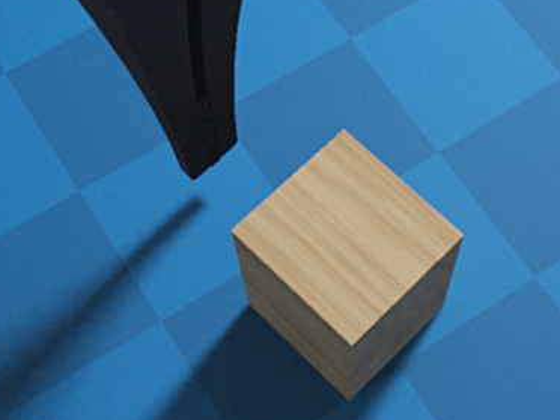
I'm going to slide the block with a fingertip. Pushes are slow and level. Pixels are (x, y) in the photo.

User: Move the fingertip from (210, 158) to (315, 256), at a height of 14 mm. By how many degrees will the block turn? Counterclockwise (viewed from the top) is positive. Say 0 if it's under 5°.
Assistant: 0
